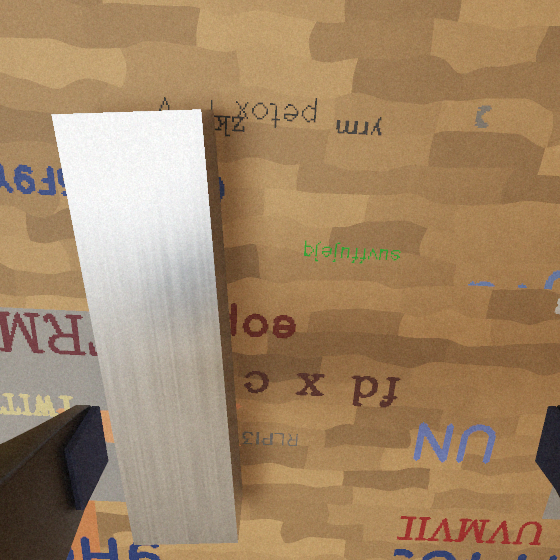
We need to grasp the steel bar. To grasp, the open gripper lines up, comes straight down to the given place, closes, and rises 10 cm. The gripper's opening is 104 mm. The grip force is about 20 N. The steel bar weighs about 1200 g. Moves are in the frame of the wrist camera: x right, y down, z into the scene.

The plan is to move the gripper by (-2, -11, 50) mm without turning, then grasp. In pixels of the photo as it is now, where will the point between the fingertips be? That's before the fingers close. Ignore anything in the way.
(303, 352)

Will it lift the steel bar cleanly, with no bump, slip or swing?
No

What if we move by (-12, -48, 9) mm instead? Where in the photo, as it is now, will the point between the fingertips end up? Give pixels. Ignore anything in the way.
(274, 237)

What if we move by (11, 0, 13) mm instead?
(358, 416)
